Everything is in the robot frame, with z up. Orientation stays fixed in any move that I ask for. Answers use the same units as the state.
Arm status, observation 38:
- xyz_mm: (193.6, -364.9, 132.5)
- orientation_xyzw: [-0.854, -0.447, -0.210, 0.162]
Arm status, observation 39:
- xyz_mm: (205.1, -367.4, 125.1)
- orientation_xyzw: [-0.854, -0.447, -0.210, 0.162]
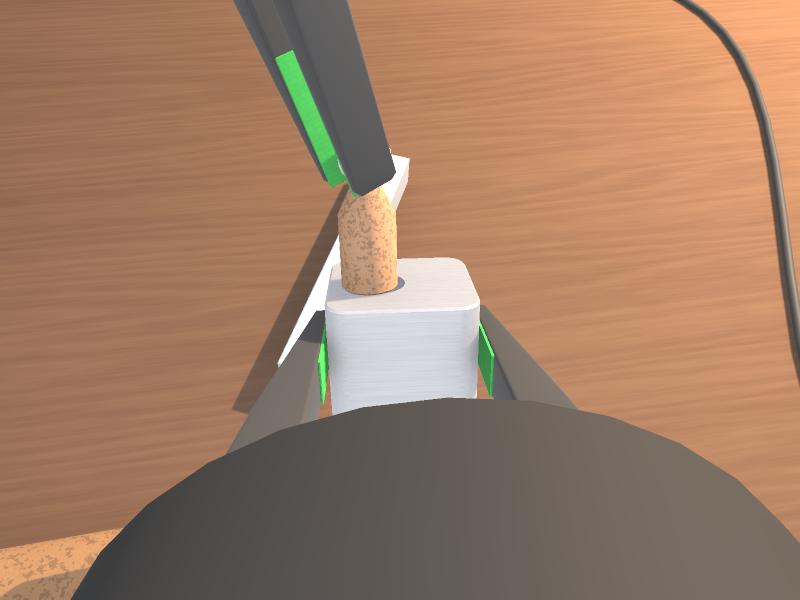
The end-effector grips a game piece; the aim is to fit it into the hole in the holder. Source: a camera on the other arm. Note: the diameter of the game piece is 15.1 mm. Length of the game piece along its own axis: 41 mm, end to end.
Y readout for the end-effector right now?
-367.4 mm
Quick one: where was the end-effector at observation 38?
(193.6, -364.9, 132.5)
